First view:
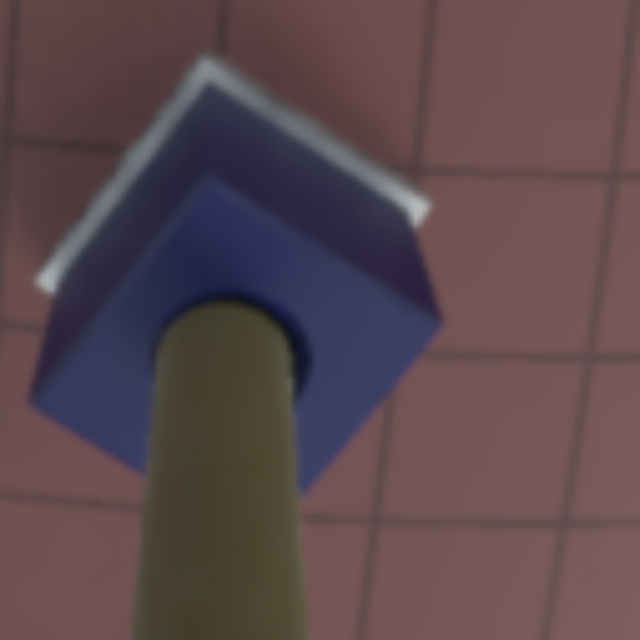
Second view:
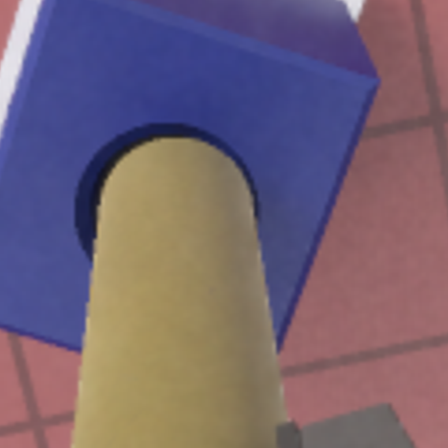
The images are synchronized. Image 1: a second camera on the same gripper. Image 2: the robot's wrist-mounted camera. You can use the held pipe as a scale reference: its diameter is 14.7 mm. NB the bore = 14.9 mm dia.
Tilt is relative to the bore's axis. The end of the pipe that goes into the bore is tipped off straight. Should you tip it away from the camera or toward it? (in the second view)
toward

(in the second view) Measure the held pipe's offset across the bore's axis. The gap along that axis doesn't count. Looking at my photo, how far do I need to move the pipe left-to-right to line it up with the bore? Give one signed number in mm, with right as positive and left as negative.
-0.9 mm

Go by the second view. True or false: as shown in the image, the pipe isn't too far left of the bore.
True
